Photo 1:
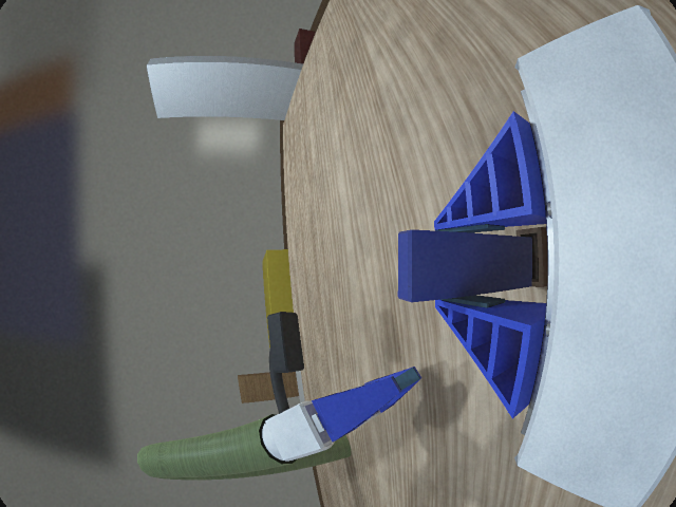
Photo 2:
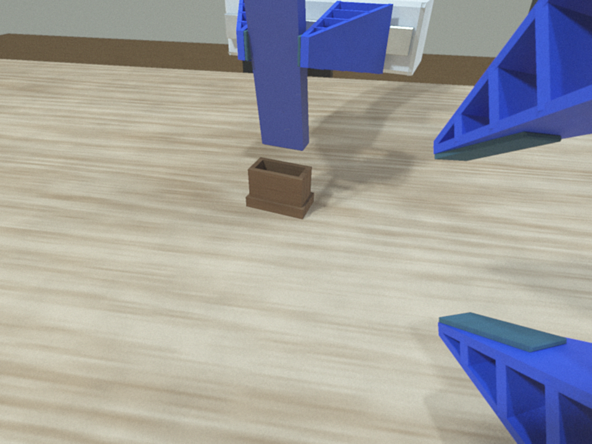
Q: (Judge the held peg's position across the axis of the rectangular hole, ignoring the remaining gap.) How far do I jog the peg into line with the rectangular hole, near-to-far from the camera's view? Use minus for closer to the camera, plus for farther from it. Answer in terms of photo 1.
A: +4 mm

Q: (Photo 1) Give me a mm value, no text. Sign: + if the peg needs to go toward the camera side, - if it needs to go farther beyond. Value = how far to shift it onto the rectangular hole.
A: -4

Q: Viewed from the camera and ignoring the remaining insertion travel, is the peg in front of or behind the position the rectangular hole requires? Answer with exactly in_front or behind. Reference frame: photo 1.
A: in_front

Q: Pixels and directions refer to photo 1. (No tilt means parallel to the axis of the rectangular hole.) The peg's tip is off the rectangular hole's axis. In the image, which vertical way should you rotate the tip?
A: Up

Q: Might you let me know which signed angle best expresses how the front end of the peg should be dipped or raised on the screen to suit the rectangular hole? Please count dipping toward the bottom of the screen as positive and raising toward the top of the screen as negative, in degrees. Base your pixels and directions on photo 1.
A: -2°

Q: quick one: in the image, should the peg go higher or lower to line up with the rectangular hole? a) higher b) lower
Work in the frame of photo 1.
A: a

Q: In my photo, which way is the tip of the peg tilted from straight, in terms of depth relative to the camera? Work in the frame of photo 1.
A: Toward the camera

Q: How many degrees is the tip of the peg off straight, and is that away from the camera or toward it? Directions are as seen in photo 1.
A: 7°, toward the camera

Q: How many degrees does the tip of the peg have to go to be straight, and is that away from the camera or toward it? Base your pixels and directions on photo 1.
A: 7°, away from the camera
